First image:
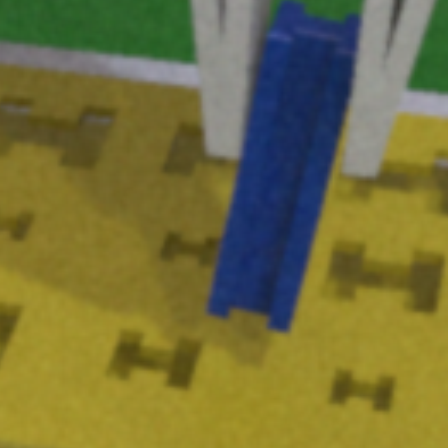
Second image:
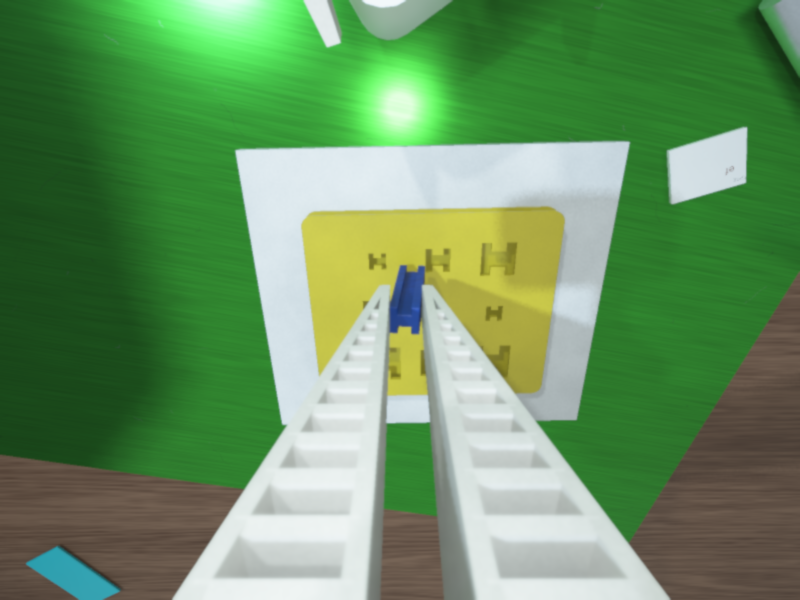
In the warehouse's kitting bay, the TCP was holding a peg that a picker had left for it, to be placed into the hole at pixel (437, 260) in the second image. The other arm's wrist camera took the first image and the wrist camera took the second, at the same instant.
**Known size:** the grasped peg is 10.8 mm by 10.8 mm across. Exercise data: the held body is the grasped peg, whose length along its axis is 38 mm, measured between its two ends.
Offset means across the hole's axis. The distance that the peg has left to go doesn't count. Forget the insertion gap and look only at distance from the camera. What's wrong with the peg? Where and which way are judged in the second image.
Too far from the camera.

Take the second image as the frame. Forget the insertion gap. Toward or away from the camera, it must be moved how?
Toward the camera

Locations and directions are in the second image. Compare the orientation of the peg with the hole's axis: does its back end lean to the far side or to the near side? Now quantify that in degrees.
2.1° to the far side

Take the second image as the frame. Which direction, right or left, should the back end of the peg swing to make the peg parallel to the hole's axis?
Right

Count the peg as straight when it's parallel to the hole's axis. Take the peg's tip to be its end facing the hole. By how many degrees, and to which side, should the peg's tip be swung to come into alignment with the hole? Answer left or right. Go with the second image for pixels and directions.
6.3 degrees, left

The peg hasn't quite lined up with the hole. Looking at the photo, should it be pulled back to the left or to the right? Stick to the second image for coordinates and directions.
It should be pulled back to the right.

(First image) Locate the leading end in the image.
(253, 303)

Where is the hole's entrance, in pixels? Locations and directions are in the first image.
(154, 359)

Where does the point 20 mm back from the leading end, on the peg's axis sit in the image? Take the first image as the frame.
(286, 166)

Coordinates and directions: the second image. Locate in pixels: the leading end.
(412, 276)

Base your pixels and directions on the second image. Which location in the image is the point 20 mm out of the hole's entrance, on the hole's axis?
(441, 276)

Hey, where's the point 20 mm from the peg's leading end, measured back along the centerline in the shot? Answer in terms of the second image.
(408, 297)

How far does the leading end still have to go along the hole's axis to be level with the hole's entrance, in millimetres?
7.7 mm

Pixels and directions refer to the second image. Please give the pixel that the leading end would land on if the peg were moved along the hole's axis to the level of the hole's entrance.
(412, 270)

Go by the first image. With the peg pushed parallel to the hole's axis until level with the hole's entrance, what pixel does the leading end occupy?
(247, 352)
